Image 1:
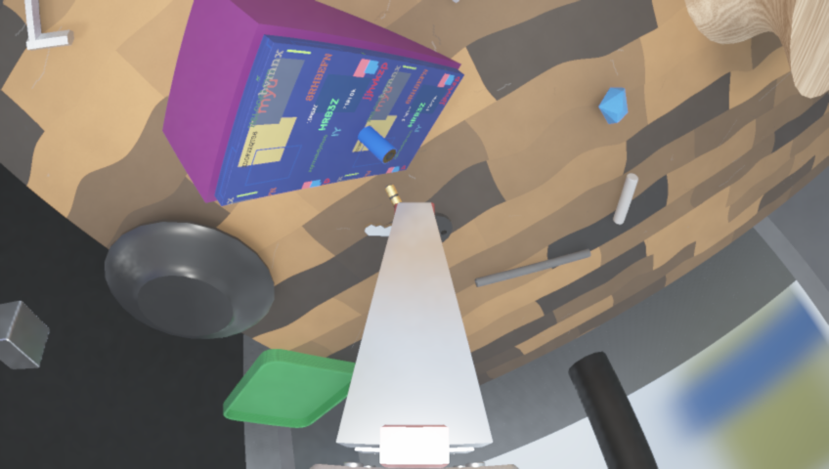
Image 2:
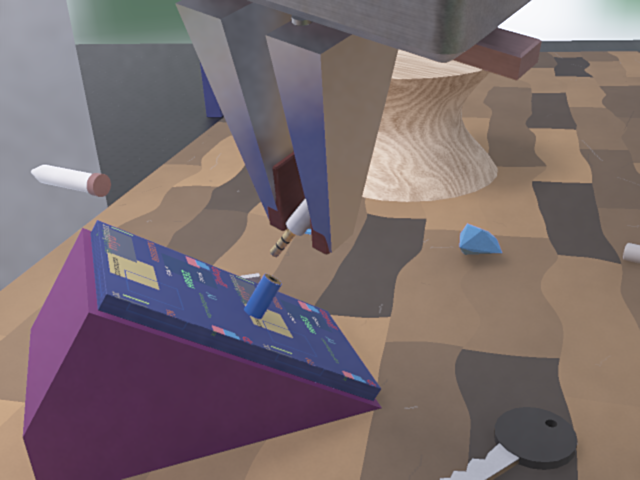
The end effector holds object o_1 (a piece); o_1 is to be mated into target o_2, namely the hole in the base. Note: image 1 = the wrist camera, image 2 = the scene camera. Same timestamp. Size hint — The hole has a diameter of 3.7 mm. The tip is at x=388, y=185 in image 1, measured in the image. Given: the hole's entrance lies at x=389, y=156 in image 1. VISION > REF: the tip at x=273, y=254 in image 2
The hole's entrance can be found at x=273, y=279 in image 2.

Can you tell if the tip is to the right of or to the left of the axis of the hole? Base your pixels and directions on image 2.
left
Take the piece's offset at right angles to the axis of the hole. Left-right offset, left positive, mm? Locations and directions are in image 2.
4.4 mm
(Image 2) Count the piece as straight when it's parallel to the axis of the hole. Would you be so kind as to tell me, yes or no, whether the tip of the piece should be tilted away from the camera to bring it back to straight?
No
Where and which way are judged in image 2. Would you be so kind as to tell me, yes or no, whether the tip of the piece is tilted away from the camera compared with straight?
Yes
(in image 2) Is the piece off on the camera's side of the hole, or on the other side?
the camera's side
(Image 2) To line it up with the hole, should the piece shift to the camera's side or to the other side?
the other side
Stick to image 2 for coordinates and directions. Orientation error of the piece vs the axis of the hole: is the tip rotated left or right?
left
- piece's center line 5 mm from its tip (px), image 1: x=394, y=197
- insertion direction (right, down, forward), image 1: [-0.67, -0.68, 0.29]
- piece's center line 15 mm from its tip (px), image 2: x=296, y=225
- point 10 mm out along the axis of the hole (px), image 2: x=286, y=256
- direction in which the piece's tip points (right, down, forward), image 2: [-0.56, 0.65, 0.51]
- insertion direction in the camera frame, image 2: [-0.50, 0.84, 0.20]
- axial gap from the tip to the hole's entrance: 0.0102 m
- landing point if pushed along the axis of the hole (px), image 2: x=259, y=278
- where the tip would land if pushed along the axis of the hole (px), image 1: x=371, y=168
